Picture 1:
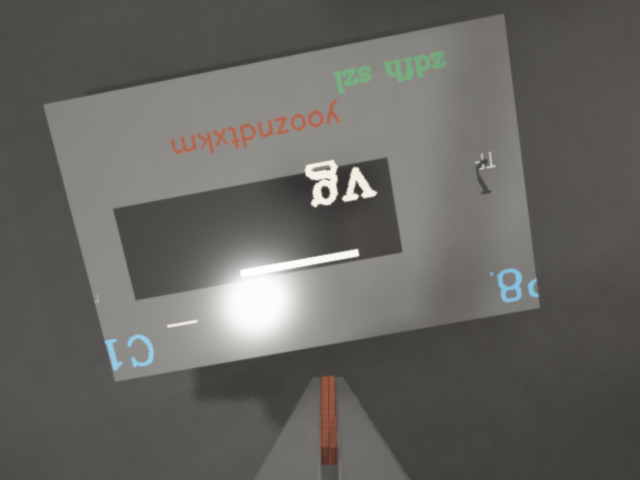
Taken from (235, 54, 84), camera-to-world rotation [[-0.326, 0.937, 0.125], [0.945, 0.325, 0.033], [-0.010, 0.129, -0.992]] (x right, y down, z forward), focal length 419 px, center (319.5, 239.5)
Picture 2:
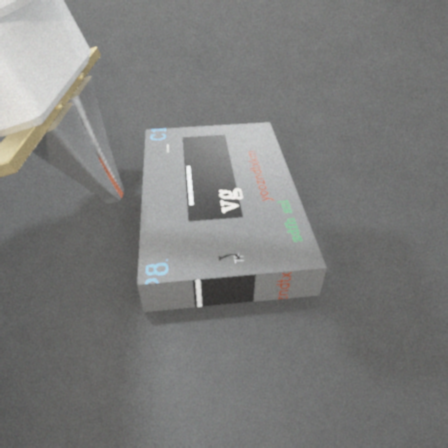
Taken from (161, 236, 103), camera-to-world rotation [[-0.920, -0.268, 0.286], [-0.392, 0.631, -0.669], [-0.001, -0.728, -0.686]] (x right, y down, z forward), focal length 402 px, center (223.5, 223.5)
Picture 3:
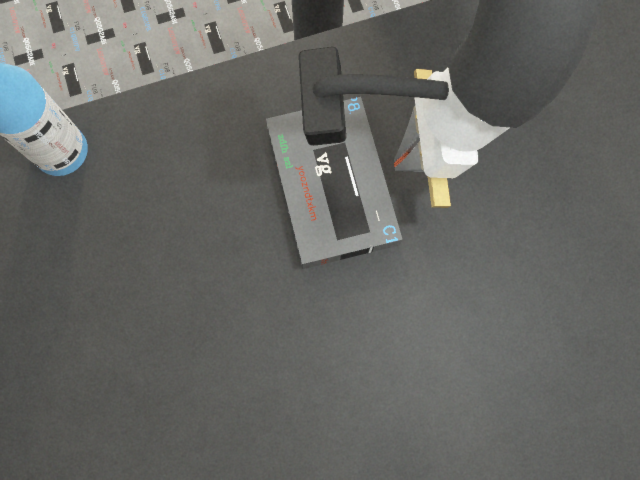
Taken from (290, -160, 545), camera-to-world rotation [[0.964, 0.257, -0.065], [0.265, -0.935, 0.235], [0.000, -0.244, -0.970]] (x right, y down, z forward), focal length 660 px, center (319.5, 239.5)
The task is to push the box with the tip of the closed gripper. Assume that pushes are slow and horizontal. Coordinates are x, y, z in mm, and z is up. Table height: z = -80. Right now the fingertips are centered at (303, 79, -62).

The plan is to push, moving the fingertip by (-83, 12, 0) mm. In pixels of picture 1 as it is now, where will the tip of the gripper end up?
(439, 180)

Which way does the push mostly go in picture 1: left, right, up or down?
up

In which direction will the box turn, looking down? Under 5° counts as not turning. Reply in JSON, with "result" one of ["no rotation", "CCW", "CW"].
{"result": "CCW"}
